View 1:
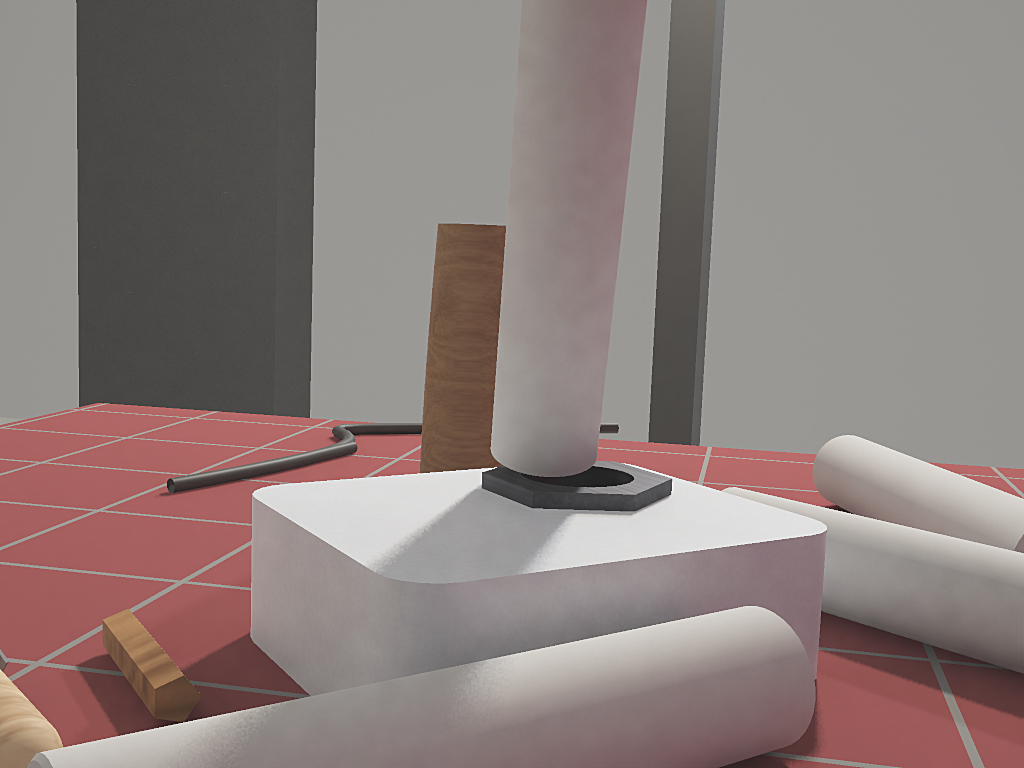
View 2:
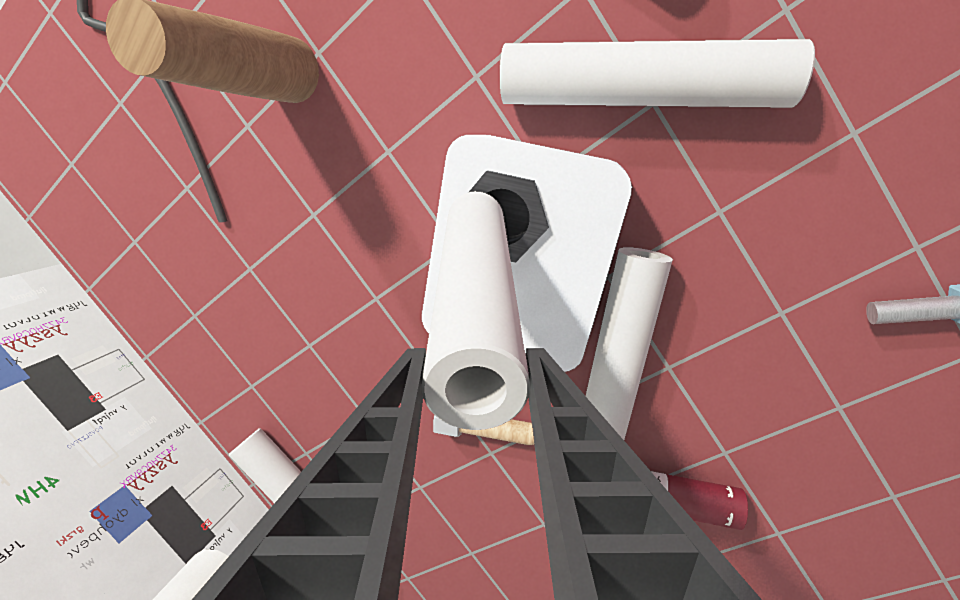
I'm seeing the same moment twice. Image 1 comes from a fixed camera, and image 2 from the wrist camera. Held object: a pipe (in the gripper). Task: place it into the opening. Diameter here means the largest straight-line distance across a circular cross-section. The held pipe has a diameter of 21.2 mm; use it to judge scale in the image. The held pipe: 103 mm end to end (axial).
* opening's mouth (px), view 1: (577, 475)
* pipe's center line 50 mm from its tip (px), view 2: (475, 274)
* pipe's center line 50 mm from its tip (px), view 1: (565, 206)
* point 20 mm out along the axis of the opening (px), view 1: (582, 372)
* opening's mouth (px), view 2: (501, 217)
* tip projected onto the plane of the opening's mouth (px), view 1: (543, 467)
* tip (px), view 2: (475, 219)
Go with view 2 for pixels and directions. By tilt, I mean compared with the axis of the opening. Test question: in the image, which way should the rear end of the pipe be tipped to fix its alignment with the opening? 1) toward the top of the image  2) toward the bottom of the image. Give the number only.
1
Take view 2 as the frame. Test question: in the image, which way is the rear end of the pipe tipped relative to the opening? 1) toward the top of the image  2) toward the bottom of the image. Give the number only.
2
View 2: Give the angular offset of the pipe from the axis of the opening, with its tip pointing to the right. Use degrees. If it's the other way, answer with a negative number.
-13
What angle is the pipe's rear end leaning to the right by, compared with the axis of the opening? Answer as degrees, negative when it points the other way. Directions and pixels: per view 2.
13
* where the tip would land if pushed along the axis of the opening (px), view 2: (477, 217)
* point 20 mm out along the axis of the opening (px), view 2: (490, 226)
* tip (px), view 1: (543, 451)
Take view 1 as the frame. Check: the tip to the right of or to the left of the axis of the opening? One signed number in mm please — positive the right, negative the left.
-6.8
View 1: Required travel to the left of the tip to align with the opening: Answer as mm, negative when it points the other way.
-6.8
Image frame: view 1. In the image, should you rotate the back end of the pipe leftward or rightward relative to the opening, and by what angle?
Leftward, 3°
